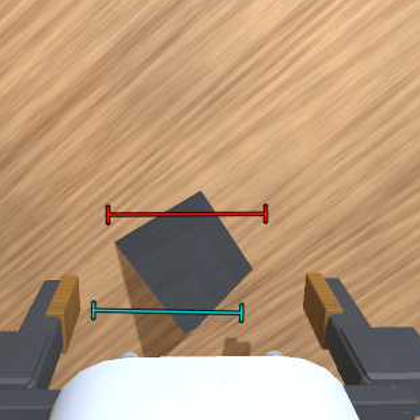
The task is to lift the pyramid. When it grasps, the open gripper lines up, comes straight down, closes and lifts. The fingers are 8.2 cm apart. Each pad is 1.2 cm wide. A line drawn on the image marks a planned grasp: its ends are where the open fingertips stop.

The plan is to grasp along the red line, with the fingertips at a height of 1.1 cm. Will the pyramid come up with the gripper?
No
